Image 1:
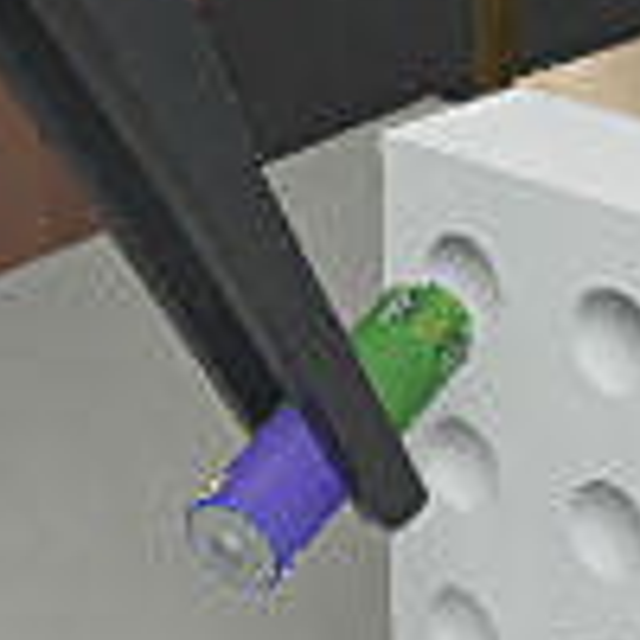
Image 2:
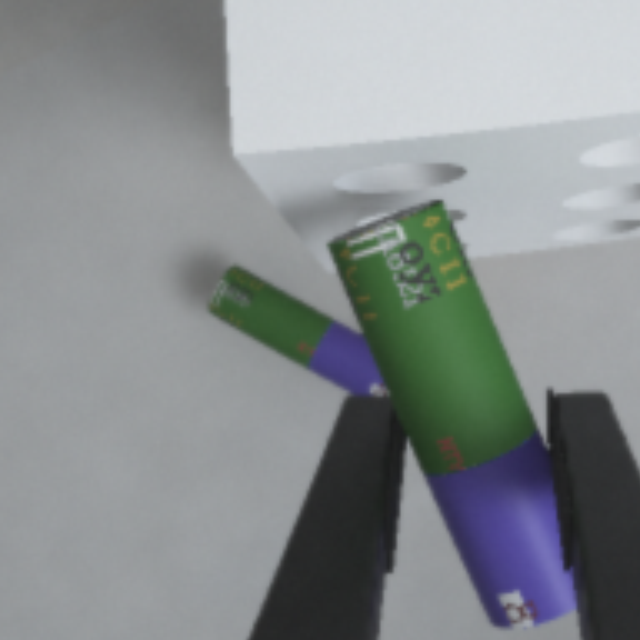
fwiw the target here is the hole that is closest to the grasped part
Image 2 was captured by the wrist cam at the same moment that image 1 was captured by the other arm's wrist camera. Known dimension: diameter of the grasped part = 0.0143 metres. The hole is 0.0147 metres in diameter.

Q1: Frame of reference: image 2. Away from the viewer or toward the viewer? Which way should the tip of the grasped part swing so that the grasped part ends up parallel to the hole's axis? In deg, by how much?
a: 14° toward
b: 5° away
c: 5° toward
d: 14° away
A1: d
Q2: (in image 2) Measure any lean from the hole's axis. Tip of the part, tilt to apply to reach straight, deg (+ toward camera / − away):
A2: -14°
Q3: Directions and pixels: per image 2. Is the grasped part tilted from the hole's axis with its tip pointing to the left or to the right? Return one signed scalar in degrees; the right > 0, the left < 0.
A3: -16
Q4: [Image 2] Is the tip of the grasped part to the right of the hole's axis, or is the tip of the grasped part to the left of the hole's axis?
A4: Left
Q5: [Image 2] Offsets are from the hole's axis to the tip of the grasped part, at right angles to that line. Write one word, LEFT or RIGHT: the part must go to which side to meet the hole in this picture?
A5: RIGHT
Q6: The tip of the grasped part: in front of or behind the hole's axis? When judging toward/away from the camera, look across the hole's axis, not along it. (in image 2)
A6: Behind
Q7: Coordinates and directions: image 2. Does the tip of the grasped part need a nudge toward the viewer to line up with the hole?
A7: Yes
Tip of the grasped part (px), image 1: x=430, y=320
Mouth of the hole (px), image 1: x=462, y=286
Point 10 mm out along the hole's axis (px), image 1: x=408, y=307
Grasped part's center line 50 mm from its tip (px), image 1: x=231, y=547
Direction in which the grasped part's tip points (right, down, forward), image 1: [0.55, -0.61, 0.57]
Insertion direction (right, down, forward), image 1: [0.78, -0.33, 0.53]
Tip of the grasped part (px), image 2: x=384, y=220
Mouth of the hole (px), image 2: x=400, y=178
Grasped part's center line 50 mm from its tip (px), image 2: x=546, y=600
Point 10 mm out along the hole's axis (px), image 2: x=409, y=266
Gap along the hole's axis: 4 mm
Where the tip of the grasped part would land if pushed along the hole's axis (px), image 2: x=381, y=188
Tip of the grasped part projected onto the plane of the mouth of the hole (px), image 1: x=449, y=312
